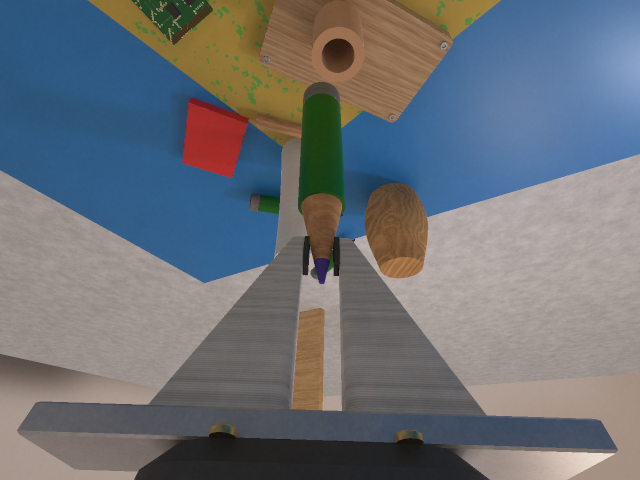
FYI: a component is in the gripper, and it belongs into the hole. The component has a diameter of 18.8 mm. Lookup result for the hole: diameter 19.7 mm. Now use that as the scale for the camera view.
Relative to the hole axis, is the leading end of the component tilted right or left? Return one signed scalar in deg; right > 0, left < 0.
-1.4

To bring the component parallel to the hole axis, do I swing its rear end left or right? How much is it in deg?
Left, 1.4°

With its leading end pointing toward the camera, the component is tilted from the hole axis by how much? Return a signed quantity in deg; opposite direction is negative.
2.1

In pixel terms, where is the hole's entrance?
[337, 56]

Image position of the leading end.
[321, 98]

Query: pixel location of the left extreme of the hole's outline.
[321, 56]

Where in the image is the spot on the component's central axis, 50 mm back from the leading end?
[321, 167]

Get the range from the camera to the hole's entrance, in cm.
22.0 cm

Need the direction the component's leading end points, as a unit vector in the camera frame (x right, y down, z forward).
[0.00, -0.84, 0.54]

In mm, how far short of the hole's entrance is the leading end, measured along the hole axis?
43.3 mm

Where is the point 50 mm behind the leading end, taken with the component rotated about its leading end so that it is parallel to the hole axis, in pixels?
[318, 164]

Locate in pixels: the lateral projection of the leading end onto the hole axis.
[338, 97]

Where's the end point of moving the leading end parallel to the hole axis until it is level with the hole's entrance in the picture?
[323, 56]
